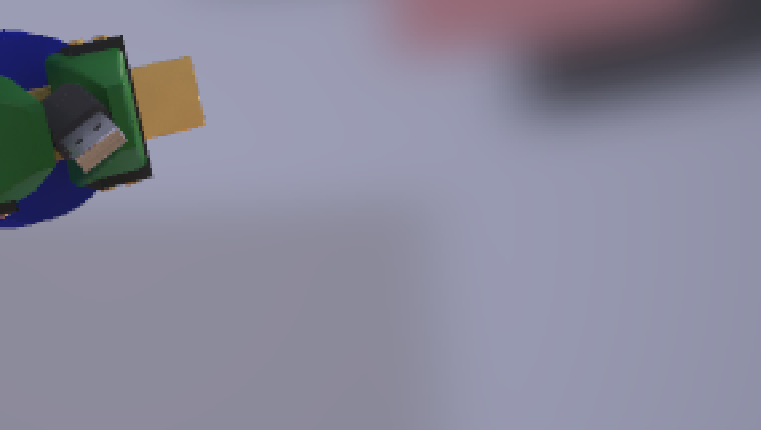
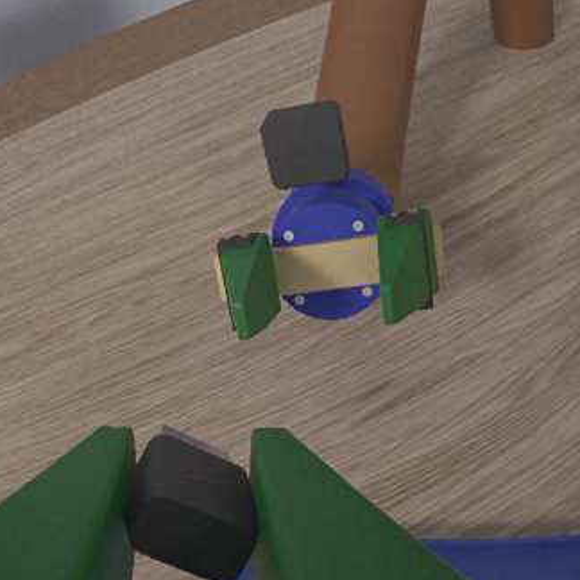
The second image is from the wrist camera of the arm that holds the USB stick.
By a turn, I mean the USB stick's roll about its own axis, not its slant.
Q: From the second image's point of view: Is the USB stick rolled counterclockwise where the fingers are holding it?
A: No
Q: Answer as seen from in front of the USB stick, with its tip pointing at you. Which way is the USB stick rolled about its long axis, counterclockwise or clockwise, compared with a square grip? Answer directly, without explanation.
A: Counterclockwise
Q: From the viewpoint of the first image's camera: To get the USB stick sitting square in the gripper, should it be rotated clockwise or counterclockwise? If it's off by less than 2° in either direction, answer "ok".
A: Clockwise
